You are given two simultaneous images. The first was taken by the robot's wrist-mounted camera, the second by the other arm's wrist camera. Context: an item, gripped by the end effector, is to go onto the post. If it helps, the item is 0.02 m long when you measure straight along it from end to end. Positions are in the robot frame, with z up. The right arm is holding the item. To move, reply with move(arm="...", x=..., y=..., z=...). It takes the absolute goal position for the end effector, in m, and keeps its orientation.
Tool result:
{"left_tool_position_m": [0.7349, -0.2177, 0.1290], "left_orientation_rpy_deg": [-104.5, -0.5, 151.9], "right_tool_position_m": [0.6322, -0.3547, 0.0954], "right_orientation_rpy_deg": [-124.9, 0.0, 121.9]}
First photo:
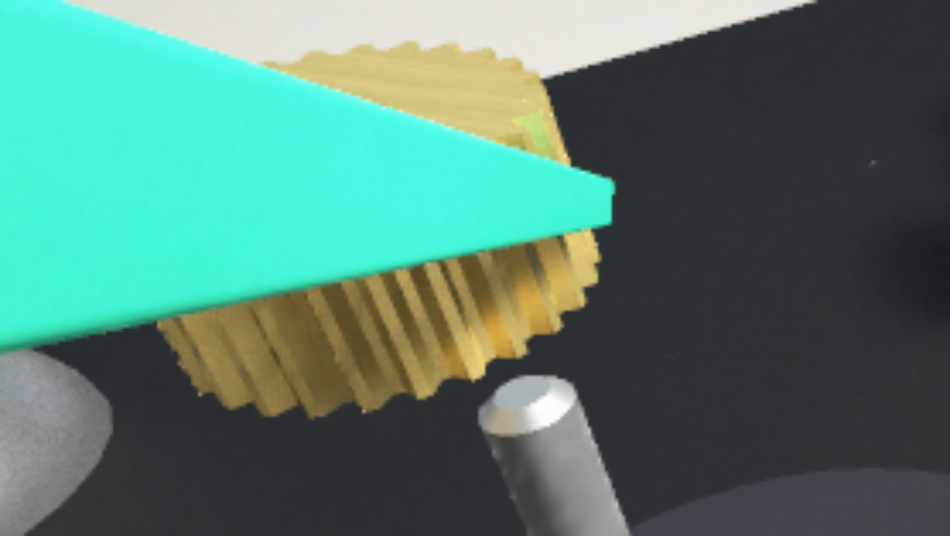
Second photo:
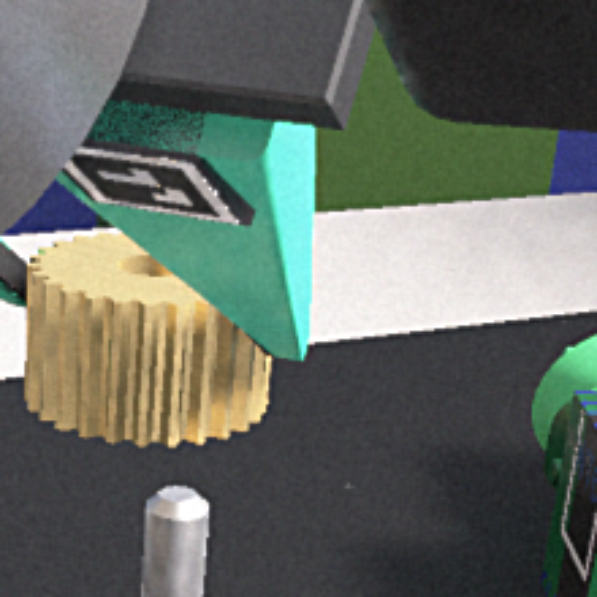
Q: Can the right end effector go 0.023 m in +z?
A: move(arm="right", x=0.6322, y=-0.3547, z=0.1184)
